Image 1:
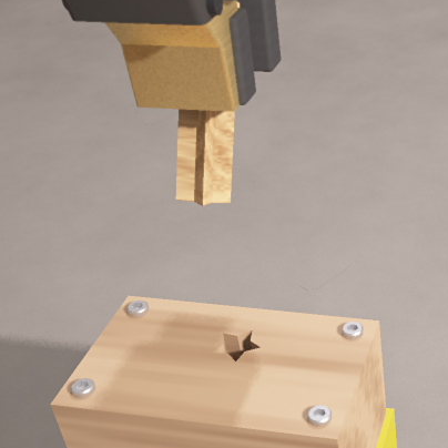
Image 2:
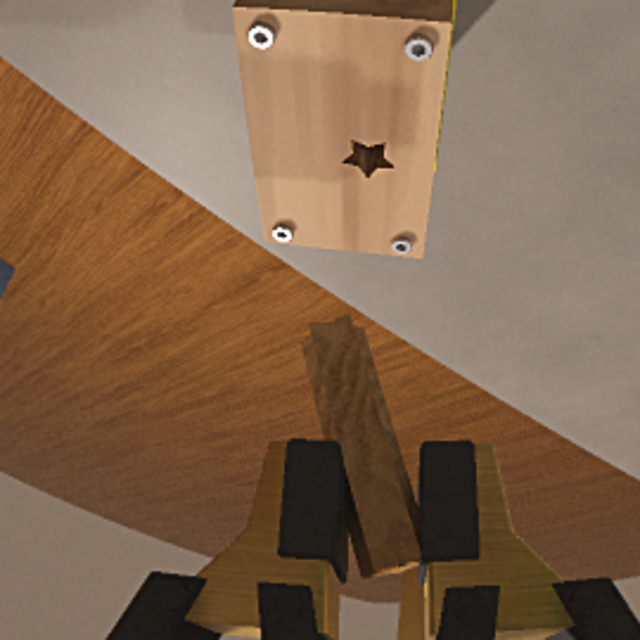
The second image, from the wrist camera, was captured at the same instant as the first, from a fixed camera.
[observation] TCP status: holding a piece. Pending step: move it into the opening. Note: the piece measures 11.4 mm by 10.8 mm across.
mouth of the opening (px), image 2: [368, 158]
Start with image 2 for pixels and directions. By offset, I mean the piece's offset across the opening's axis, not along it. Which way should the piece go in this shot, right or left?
It should go right.
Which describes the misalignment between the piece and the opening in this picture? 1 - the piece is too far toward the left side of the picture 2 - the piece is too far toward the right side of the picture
1
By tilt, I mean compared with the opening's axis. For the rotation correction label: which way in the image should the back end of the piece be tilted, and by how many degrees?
Left, 21°
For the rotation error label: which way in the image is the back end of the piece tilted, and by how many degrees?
Right, 21°
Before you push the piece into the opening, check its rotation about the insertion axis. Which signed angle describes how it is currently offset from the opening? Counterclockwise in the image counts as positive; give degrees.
+3°
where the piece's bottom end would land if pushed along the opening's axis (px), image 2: [362, 157]
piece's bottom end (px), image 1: [203, 199]
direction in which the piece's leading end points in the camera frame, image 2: [-0.28, -0.75, 0.60]
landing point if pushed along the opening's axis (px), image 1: [234, 348]
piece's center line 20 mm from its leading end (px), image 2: [360, 436]
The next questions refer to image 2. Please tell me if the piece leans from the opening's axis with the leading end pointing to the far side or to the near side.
near side
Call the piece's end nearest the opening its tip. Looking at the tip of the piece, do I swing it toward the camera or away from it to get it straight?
Away
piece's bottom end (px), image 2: [331, 329]
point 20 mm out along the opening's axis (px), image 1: [223, 280]
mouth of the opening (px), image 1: [236, 344]
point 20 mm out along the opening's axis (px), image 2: [355, 229]
